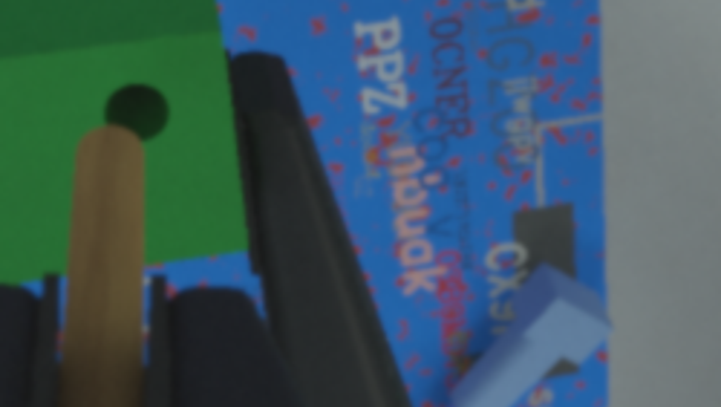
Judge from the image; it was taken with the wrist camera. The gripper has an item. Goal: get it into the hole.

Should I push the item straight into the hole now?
No. Swing the item's rear end 4° toward the camera, pivoting on its tip. Move the item 2.3 mm right and 1.6 mm away from the camera. Then push it straight in.

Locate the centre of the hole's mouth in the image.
(136, 113)

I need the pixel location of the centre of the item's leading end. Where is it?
(110, 152)

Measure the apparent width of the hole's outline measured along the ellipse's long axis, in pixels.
66 px

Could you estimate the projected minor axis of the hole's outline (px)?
59 px

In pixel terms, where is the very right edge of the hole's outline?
(169, 112)

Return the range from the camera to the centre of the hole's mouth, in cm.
13.2 cm

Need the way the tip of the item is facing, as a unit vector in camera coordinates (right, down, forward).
[-0.09, -0.41, 0.91]

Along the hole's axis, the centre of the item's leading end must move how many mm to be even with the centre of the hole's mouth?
10.2 mm

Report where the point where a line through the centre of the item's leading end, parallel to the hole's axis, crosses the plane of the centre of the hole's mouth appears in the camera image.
(109, 96)

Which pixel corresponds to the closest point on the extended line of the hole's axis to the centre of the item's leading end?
(138, 169)
